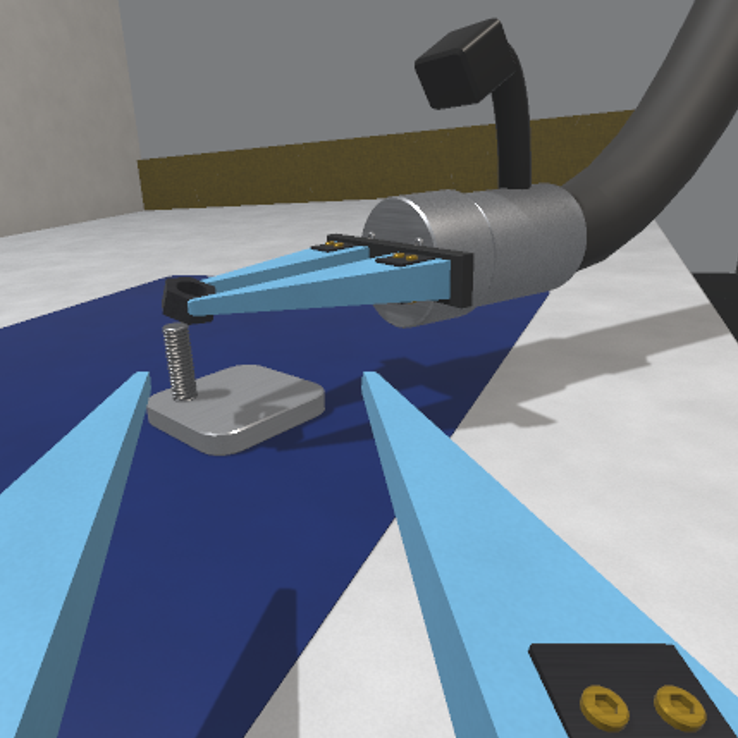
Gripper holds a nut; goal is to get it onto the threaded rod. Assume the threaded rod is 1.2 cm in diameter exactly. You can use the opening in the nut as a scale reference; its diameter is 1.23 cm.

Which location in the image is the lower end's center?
(186, 312)

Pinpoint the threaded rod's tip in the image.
(175, 325)

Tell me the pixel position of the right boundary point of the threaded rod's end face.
(188, 324)

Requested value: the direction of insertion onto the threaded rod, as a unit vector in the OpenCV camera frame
[0.09, 0.93, 0.35]

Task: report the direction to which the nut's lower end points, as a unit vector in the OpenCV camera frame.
[-0.24, 0.83, 0.51]

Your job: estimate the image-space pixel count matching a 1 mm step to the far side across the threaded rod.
0.6

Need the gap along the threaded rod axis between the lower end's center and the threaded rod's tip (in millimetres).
12

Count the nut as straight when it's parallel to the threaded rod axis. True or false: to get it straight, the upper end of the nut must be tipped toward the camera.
False

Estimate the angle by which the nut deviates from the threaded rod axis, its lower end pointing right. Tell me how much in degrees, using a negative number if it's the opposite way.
-17

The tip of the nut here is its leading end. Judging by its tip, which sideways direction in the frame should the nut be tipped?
Right

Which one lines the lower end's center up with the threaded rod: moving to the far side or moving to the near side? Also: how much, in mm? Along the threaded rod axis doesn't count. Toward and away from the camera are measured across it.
Unclear from this view: somewhere between 25 mm to the far side and 38 mm to the far side. I'd look again from closer, or from another side.

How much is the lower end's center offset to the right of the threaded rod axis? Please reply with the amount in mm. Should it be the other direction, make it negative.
5

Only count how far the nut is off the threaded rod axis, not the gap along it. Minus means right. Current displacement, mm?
-5 mm
